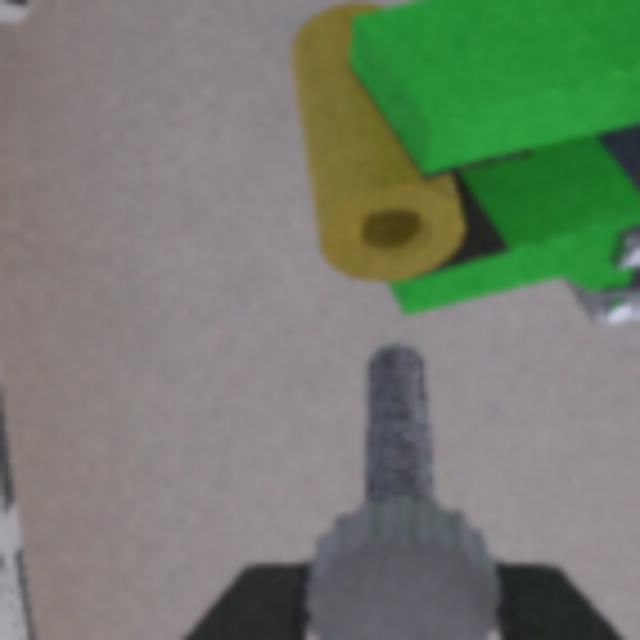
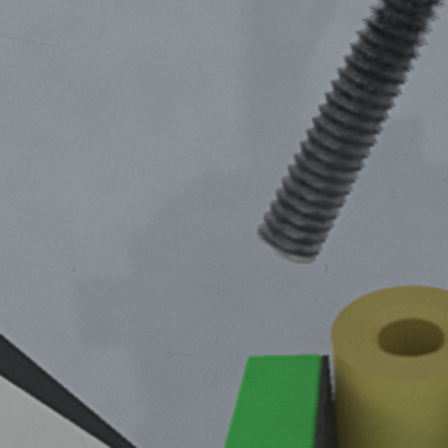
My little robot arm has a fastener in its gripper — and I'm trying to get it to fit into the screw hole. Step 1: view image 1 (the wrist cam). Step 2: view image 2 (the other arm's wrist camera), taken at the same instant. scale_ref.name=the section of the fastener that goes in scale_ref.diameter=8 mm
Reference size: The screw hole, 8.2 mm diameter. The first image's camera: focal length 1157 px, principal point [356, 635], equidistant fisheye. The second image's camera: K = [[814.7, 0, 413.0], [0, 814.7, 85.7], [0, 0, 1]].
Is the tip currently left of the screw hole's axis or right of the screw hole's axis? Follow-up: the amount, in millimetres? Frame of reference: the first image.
Left, 2.8 mm
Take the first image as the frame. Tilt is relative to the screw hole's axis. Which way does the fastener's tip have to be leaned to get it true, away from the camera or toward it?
Toward
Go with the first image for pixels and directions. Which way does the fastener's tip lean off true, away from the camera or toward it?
Away
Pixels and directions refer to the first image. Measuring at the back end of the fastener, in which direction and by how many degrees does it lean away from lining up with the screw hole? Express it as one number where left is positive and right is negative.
+4°
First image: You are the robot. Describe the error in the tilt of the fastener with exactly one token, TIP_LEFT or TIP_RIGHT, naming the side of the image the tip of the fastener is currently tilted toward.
TIP_RIGHT
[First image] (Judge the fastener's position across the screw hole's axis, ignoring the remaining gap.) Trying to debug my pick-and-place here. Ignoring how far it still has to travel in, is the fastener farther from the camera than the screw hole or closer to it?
Farther
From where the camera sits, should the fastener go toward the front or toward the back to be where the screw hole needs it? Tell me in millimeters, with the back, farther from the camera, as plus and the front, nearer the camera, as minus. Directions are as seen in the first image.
-14.1 mm
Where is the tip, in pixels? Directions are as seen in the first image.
[396, 367]
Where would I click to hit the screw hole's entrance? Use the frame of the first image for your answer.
[391, 236]
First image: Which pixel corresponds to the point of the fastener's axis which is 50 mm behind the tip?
[402, 588]
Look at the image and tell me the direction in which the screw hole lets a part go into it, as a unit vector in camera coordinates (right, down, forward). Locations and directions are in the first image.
[-0.13, -0.92, 0.37]
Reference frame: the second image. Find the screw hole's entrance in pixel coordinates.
[410, 328]
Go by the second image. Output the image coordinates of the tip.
[285, 246]
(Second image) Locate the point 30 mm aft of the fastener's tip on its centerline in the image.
[402, 16]
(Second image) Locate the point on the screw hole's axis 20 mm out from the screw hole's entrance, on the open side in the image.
[407, 177]
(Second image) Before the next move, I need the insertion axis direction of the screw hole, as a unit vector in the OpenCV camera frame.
[0.02, 0.95, 0.31]
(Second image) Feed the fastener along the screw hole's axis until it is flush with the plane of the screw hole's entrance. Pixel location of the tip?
[291, 330]
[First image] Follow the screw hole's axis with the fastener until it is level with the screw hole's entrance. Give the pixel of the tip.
[383, 302]
